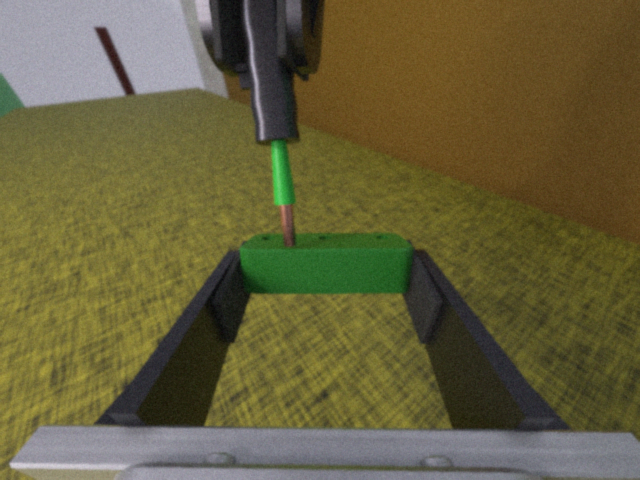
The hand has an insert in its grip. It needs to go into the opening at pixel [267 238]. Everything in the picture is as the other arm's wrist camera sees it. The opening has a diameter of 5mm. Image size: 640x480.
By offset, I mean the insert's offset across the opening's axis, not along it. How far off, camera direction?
15.1 mm too close to the camera.
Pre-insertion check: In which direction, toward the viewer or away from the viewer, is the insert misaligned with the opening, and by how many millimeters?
Toward the viewer, 15.1 mm
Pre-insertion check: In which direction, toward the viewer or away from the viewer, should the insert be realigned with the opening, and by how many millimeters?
Away from the viewer, 15.1 mm
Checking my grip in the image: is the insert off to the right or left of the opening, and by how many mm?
Right, 7.7 mm
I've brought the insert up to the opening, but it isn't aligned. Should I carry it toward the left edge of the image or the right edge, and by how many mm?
The left edge, 7.7 mm
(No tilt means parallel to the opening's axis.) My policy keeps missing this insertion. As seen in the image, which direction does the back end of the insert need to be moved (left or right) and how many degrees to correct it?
Right, 3.2 degrees
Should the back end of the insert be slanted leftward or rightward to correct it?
It should be slanted rightward.
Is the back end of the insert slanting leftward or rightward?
It slants leftward.
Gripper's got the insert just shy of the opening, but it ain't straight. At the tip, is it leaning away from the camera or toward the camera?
Toward
